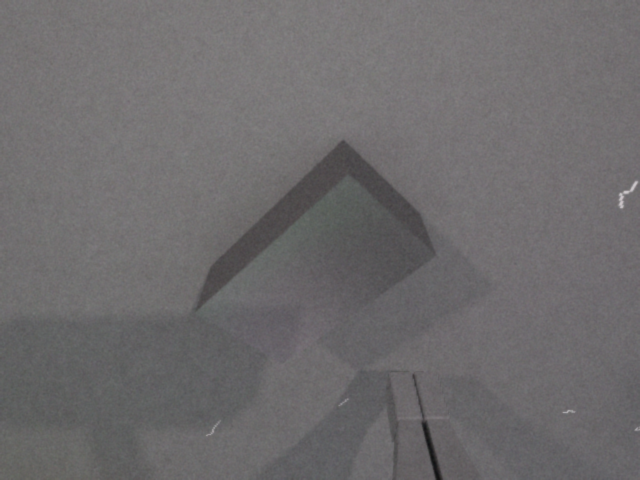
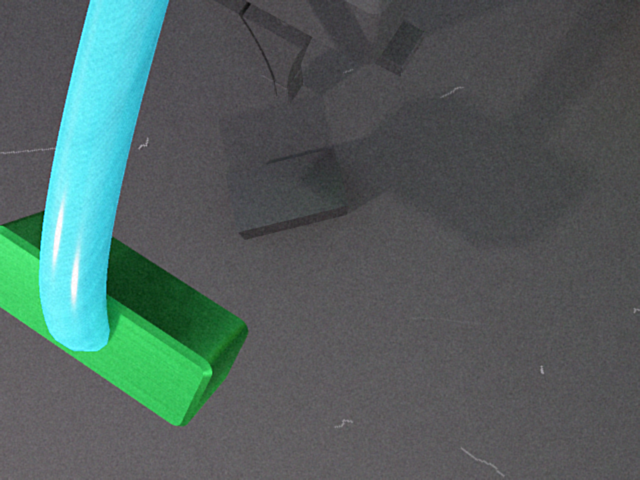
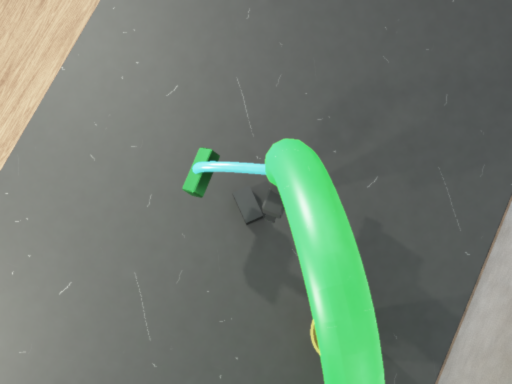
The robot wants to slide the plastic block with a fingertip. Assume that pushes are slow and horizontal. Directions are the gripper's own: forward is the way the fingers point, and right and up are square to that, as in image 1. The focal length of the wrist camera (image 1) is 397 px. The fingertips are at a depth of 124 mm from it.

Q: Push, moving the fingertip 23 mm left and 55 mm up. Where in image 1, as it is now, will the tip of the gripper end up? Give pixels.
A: (340, 240)

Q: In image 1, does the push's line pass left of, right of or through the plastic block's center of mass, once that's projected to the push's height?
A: Right of it

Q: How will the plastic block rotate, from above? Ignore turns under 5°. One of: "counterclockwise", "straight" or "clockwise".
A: counterclockwise
